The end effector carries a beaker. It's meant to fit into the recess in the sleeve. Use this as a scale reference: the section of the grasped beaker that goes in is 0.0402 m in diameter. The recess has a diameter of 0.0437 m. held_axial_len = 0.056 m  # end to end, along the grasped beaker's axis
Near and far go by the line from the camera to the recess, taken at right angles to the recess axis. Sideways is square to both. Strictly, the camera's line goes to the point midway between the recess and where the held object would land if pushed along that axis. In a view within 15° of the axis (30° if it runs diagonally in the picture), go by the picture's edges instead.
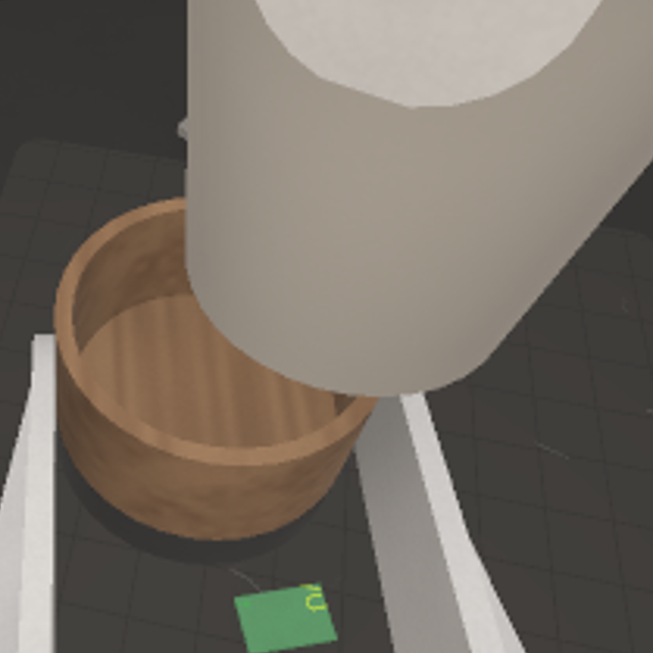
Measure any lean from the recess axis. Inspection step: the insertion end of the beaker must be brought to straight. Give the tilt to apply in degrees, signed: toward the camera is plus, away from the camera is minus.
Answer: -2.1°

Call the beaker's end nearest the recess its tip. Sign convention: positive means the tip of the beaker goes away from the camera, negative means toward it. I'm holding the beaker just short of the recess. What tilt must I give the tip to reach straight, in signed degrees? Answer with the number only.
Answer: 2.1

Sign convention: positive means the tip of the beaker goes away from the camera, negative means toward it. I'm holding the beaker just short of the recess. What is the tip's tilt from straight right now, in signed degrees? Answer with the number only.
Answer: -2.1

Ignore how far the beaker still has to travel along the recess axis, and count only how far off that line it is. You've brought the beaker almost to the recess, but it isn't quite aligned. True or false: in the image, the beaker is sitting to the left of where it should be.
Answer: False

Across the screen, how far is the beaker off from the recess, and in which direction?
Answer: 13.5 mm to the right

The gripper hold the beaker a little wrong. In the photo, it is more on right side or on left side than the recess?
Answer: Right side
